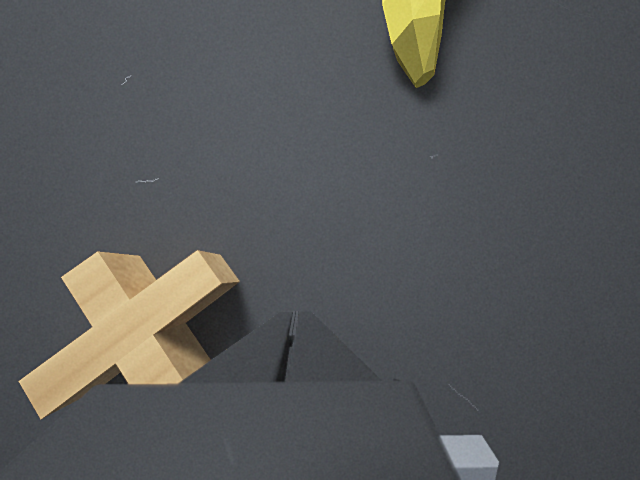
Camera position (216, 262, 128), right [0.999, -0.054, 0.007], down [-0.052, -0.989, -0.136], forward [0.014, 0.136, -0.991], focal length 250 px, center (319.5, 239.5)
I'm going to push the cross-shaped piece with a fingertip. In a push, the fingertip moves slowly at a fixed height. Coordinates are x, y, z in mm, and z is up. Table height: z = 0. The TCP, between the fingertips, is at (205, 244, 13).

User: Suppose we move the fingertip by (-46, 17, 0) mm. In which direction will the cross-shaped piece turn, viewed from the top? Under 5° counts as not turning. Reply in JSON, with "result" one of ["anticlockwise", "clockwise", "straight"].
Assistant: {"result": "anticlockwise"}
